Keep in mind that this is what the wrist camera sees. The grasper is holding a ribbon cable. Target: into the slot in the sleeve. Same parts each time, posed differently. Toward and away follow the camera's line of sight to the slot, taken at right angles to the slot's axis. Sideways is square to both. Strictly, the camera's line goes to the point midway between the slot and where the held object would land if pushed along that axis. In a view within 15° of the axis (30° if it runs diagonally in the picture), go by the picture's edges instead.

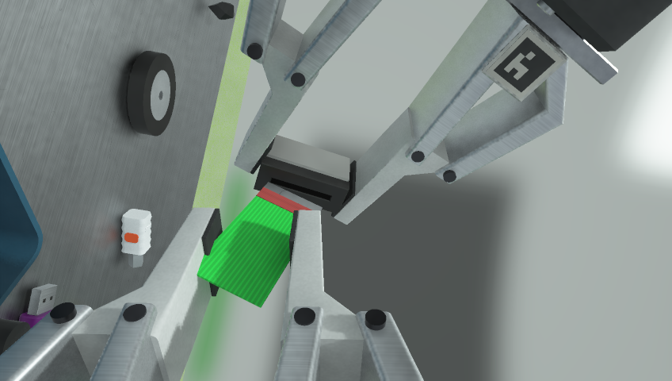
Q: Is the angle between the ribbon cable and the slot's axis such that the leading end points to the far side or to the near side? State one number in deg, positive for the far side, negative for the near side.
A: 3
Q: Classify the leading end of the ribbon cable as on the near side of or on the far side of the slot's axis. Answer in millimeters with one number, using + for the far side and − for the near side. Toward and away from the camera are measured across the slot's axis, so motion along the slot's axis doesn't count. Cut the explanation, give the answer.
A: 0
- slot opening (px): [301, 189]
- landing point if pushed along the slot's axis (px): [296, 188]
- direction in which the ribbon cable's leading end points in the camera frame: [0.29, -0.48, 0.83]

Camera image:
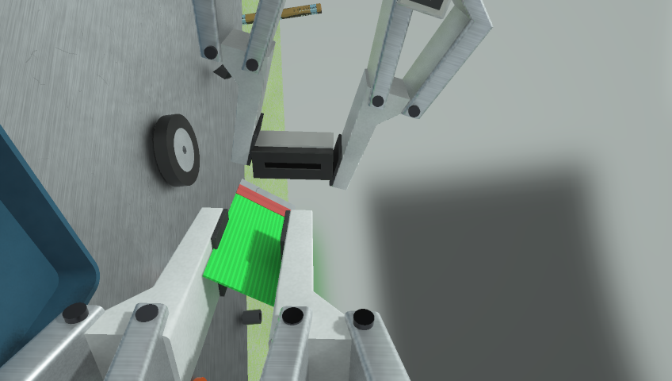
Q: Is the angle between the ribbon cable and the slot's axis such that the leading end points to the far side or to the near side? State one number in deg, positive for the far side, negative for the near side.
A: 0
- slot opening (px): [292, 166]
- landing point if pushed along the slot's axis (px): [276, 163]
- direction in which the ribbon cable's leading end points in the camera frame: [0.00, -0.51, 0.86]

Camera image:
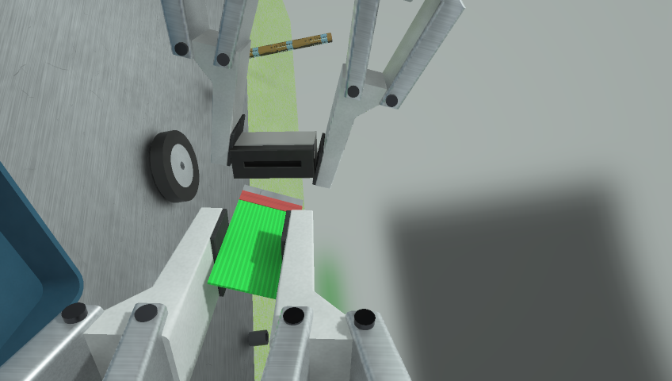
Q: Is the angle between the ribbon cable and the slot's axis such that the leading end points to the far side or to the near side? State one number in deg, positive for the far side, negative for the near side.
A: -3
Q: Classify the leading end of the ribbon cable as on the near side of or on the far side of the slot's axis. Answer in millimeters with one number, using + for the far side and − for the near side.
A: 1
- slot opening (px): [272, 164]
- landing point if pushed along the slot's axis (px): [281, 169]
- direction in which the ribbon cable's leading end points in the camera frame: [0.00, -0.51, 0.86]

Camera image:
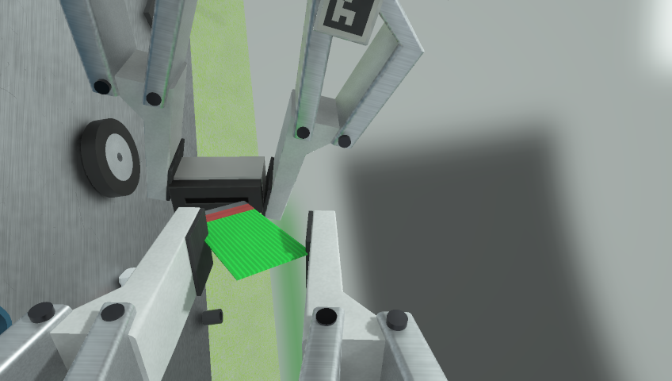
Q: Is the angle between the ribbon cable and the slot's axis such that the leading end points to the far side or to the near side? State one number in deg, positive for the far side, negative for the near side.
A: 26
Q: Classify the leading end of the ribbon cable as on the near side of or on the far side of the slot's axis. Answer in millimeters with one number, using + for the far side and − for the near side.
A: -2
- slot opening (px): [216, 200]
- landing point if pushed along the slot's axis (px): [219, 197]
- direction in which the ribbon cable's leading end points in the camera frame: [-0.55, -0.26, 0.79]

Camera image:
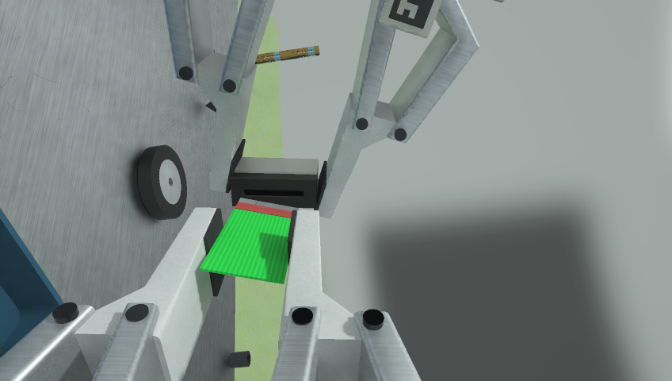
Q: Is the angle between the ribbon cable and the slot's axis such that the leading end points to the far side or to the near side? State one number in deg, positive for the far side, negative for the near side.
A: 6
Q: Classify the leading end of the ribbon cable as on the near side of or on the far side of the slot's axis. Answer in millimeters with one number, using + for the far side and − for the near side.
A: -1
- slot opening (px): [273, 193]
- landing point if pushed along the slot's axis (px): [273, 192]
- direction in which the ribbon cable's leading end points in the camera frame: [-0.01, -0.34, 0.94]

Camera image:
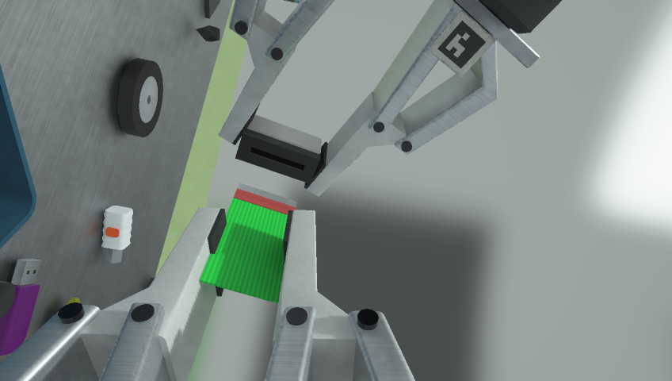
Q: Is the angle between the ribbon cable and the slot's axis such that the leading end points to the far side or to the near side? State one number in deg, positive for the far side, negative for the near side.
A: 0
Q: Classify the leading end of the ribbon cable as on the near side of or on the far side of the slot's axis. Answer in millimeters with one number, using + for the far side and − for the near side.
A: 0
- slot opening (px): [277, 159]
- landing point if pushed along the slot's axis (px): [277, 159]
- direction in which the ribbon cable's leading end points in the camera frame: [0.00, -0.51, 0.86]

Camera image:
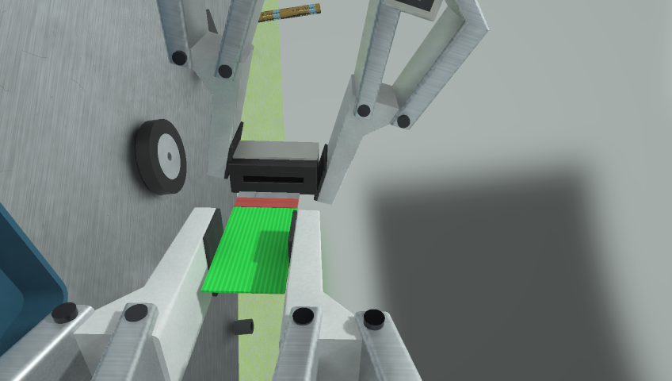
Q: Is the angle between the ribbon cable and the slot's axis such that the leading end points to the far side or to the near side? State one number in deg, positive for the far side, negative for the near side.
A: 0
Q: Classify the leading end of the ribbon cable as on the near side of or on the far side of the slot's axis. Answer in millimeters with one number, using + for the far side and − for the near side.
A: 0
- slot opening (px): [273, 180]
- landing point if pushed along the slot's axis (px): [273, 180]
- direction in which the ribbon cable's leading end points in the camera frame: [0.00, -0.51, 0.86]

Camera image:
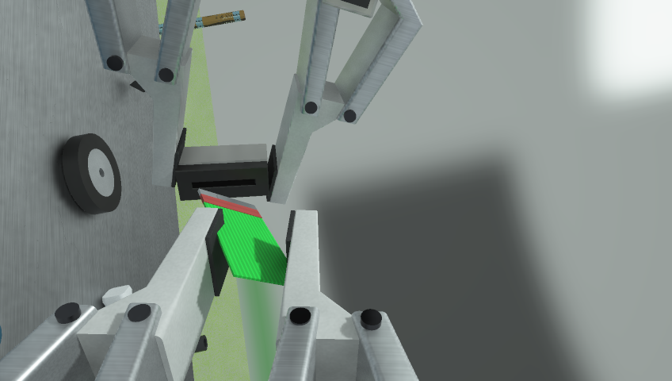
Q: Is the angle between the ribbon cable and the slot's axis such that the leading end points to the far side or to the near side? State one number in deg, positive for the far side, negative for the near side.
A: 5
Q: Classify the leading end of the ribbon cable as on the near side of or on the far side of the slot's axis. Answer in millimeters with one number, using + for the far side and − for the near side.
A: 0
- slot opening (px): [223, 184]
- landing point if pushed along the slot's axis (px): [228, 185]
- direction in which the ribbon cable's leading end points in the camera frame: [-0.44, -0.43, 0.79]
